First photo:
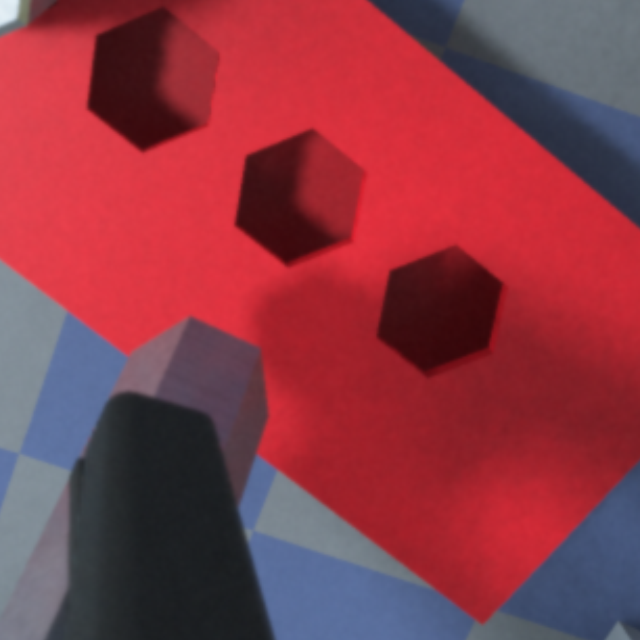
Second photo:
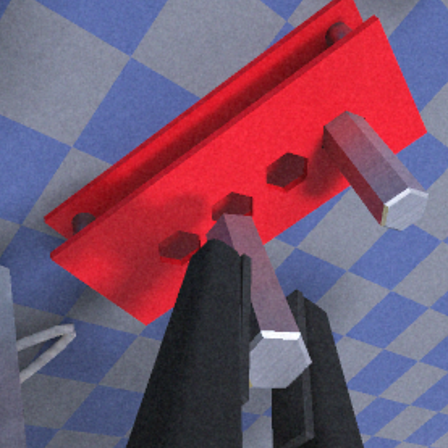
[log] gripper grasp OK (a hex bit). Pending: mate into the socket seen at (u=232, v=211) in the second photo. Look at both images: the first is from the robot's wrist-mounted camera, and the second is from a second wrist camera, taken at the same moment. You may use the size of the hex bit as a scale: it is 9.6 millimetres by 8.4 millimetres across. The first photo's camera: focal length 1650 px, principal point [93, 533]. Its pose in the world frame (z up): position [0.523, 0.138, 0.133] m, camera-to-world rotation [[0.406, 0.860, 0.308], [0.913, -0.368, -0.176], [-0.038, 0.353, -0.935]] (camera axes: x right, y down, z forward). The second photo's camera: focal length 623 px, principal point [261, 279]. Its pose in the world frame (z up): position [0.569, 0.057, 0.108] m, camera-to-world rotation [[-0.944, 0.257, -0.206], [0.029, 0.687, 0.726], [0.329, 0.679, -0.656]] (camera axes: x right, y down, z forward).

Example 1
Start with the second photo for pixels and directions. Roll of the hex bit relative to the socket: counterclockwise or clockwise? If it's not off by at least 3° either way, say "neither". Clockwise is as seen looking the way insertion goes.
counterclockwise
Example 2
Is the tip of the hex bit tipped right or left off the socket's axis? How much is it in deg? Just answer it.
3° right
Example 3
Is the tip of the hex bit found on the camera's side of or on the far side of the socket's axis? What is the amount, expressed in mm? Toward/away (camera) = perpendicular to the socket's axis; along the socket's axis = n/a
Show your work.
Tip at [233, 236], socket at [232, 211]
Gap along the axis ≈ 17.9 mm
Pushed straight in, it lands at [204, 176]
Its miss has a component of 43.2 px towards the camera
Scale that way ≈ 3.9 px/mm
Offset = 43.2 / 3.9 = 11.1 mm
Answer: 11.1 mm to the camera's side
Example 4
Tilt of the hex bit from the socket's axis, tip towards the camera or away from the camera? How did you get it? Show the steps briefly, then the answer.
Tip at [233, 236]
30 mm back along its center line: [264, 331]
If it were straight, that would be at [297, 371]
The difference has a component of 40.2 px towards the camera
At about 4.18 px/mm, that's 40.2 / 4.18 = 9.6 mm
Its rear end leans asin(9.6 / 30) = 19° that way, so its tip points away from the camera
Answer: away
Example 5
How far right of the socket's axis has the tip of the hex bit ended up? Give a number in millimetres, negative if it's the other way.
-1.9
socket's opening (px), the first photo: [300, 199]
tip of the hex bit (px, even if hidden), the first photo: [202, 379]
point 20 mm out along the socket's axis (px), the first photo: [326, 252]
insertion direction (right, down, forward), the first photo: [0.04, -0.35, 0.93]
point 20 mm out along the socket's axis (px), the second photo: [265, 277]
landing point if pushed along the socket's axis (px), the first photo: [196, 315]
